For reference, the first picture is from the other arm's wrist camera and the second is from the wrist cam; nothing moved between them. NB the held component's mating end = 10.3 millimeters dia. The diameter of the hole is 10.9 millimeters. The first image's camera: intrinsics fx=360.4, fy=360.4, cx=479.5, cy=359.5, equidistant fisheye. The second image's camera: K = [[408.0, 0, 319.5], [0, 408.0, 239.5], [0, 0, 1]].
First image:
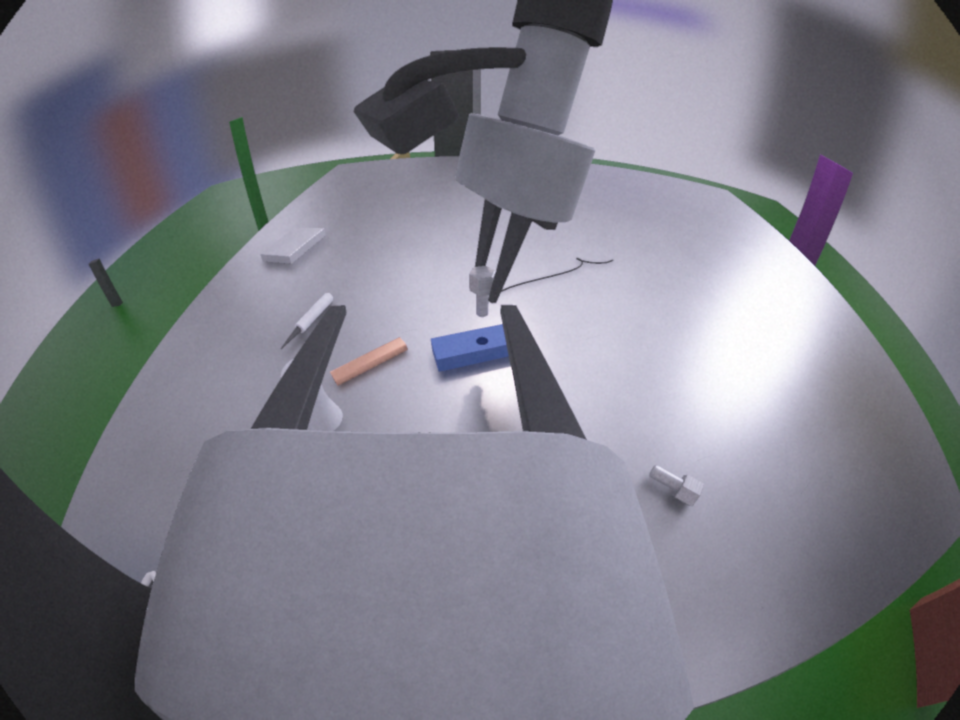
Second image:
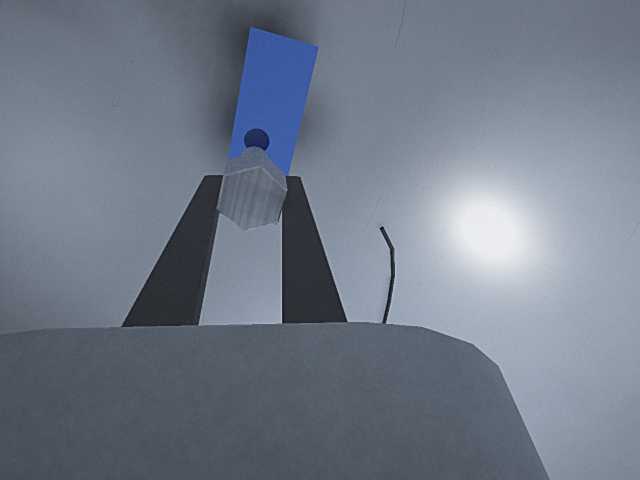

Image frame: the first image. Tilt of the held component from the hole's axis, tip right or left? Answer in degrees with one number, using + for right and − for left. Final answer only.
0.1
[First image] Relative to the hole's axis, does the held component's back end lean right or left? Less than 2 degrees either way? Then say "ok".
ok
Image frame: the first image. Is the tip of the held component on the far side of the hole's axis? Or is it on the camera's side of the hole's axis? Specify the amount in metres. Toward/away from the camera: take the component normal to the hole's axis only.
0.000 m
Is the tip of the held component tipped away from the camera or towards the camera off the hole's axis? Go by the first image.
towards
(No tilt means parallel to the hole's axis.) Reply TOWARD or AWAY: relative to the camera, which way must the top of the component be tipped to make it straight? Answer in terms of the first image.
TOWARD
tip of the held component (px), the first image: (482, 314)
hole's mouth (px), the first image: (482, 340)
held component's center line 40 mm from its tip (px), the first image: (482, 272)
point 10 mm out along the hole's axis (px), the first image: (482, 332)
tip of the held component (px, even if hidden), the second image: (254, 159)
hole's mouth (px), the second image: (256, 141)
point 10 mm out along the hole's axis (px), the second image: (255, 146)
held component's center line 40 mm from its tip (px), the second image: (251, 199)
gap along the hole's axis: 0.029 m
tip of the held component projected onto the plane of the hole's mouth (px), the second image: (257, 141)
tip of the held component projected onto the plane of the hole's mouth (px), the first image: (482, 340)
